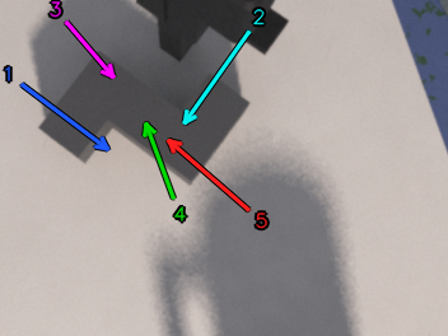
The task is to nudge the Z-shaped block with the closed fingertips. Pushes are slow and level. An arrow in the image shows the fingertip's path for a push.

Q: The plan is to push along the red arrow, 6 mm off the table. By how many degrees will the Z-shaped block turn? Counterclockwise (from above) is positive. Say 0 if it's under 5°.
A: 0
